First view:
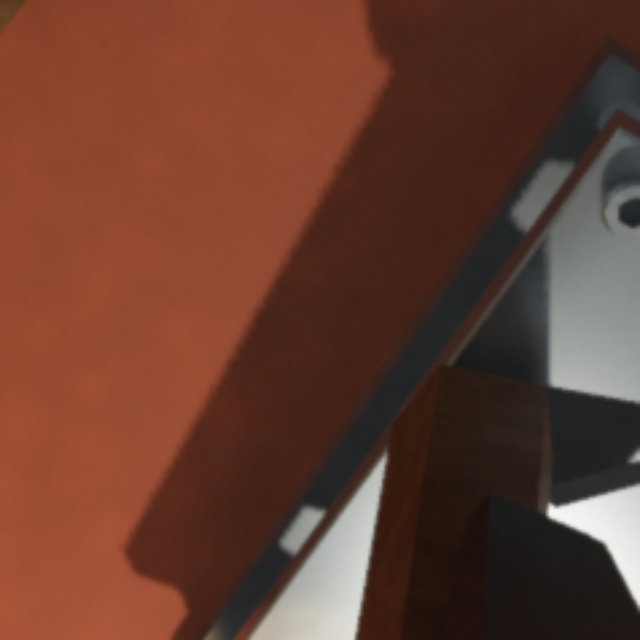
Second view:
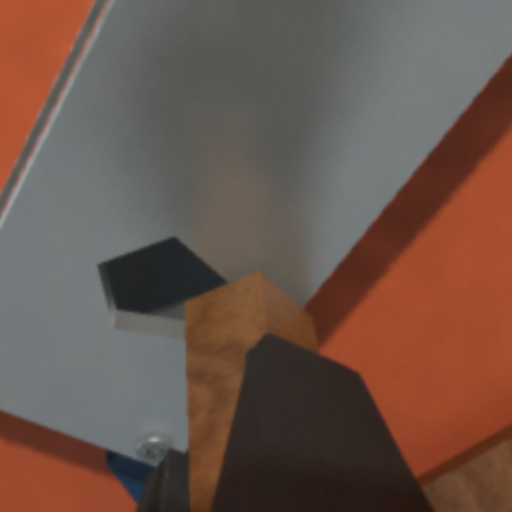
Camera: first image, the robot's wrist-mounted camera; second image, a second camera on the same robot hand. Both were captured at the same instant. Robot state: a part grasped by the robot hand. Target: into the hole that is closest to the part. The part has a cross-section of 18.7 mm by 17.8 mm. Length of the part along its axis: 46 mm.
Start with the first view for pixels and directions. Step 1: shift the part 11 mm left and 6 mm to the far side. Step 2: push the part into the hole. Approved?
Not yet. That move goes the wrong way. Swing the part's rear end 4° right and 5° to the near side, pivoting on its tip. Shift the part 11 mm right and 6 mm to the far side. Then push it straight in.
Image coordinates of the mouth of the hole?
(579, 448)
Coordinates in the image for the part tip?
(478, 420)
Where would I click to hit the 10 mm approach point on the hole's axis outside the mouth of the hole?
(582, 510)
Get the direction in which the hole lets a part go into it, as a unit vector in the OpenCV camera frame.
[0.03, -0.71, 0.70]
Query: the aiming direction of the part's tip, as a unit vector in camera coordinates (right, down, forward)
[0.09, -0.77, 0.63]
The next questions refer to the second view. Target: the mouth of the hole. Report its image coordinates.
(162, 292)
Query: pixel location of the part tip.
(244, 325)
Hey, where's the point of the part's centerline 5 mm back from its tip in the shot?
(246, 346)
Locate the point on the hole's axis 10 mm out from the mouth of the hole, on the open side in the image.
(158, 340)
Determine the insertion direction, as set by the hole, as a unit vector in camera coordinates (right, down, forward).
[0.00, -0.68, 0.73]
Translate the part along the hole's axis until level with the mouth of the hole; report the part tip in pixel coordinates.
(244, 319)
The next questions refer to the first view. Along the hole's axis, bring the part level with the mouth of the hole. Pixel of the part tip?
(478, 413)
